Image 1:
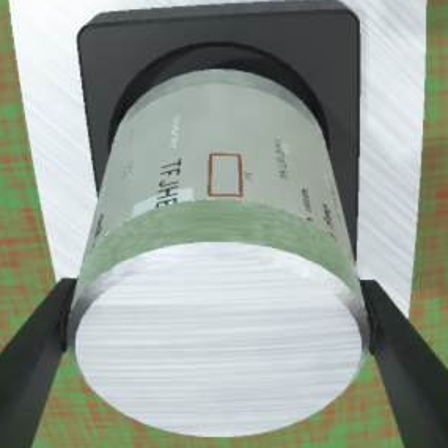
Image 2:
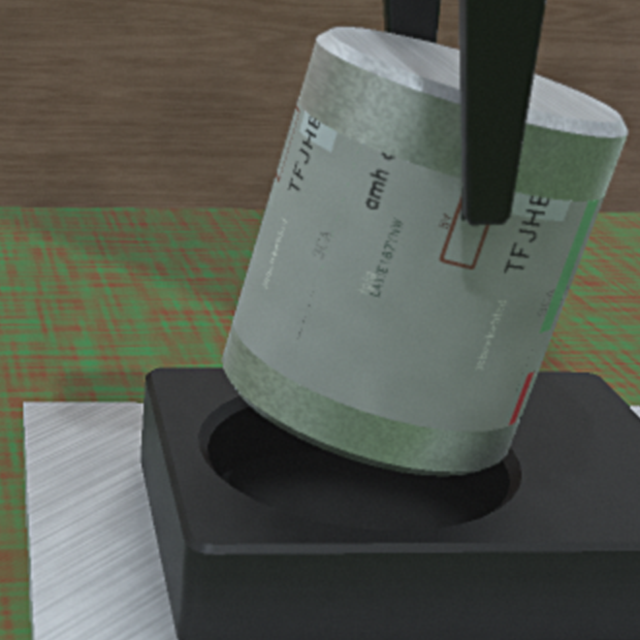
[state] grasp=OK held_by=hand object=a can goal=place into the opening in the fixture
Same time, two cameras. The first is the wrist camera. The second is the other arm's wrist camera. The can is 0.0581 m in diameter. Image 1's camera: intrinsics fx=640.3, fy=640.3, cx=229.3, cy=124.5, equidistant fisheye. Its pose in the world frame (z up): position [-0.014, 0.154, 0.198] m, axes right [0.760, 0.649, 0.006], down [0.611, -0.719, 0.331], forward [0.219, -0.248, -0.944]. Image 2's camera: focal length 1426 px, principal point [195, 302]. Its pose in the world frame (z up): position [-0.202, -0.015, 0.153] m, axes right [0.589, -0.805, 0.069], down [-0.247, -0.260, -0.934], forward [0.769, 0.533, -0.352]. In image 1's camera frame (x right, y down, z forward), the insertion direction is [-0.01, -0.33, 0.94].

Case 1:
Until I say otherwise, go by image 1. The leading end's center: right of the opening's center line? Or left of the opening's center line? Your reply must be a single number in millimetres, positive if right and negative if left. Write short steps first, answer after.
Leading end at [219, 163], opening at [218, 151]
Gap along the axis ≈ 9.3 mm
Pushed straight in, it lands at [219, 150]
Its miss has a component of 1.2 px right
Scale that way ≈ 3.52 px/mm
Offset = 1.2 / 3.52 = 0.3 mm
Answer: +0.3

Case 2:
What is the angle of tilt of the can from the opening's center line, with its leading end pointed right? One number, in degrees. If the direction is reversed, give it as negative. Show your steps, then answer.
Leading end at [219, 163]
50 mm back along its center line: [218, 296]
If it were straight, that would be at [217, 259]
The difference has a component of 2.4 px right
At about 4.9 px/mm, that's 2.4 / 4.9 = 0.5 mm
Its rear end leans asin(0.5 / 50) = 1° that way, so its leading end points left
Answer: -1

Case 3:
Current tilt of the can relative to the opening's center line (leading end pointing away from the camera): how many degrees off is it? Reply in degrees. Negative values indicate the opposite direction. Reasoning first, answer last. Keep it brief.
Leading end at [219, 163]
50 mm back along its center line: [218, 296]
If it were straight, that would be at [217, 259]
The difference has a component of 39.4 px away from the camera
At about 4.07 px/mm, that's 39.4 / 4.07 = 9.7 mm
Its rear end leans asin(9.7 / 50) = 11° that way, so its leading end points towards the camera
Answer: -11

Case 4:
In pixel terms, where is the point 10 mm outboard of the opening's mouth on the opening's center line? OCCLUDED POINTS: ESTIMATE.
[218, 164]

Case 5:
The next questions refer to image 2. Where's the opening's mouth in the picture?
[358, 449]

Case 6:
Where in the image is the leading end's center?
[362, 406]

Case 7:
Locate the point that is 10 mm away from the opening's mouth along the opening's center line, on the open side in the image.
[364, 403]

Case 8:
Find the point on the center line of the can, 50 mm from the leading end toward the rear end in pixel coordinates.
[442, 165]

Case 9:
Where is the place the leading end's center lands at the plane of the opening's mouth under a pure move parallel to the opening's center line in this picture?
[357, 448]
